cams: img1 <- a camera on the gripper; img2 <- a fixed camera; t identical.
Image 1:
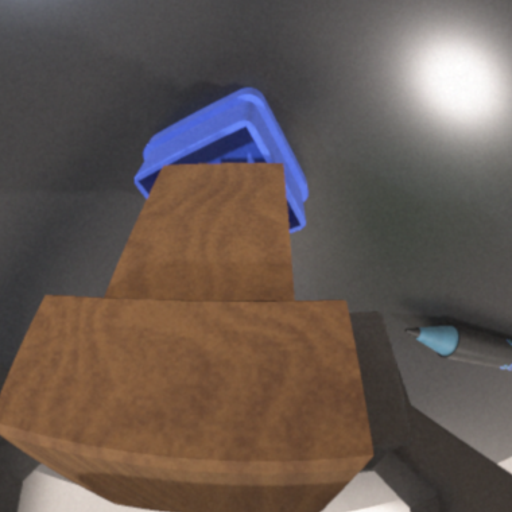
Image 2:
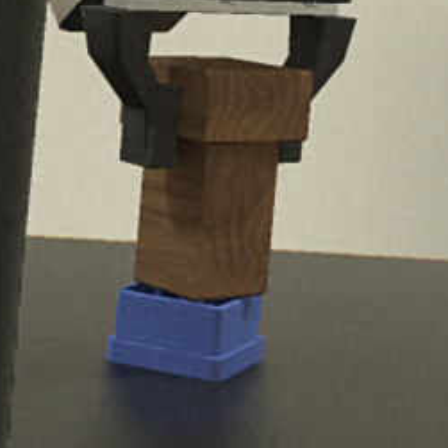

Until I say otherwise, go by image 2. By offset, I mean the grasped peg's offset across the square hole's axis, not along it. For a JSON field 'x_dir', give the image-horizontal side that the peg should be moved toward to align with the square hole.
left

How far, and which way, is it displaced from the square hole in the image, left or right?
3 mm right

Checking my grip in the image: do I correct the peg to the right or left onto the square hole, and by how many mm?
Left, 3 mm

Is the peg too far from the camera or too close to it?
Too close to the camera, by 1 mm.
